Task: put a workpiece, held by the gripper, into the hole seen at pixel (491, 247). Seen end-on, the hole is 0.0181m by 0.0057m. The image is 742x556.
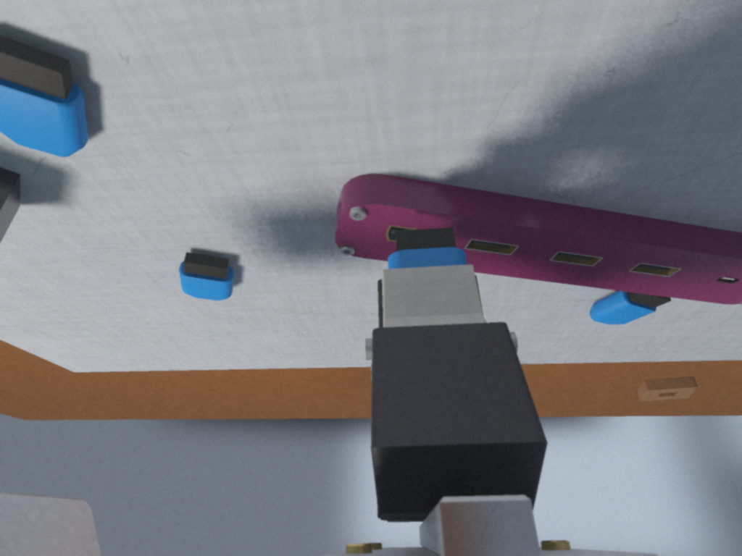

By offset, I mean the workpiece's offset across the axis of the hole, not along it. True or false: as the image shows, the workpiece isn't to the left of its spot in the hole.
False
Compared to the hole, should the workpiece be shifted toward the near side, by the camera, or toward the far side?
Toward the far side, 28.1 mm.
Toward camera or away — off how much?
28.1 mm toward the camera.
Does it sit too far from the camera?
No.
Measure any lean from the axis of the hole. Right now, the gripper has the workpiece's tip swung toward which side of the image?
Left
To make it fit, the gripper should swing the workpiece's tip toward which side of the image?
Right
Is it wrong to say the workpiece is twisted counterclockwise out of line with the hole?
No
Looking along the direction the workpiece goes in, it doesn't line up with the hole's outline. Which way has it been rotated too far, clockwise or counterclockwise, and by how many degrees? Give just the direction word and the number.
counterclockwise 16
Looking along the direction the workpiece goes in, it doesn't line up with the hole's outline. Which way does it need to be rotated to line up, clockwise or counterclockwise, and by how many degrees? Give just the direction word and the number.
clockwise 16
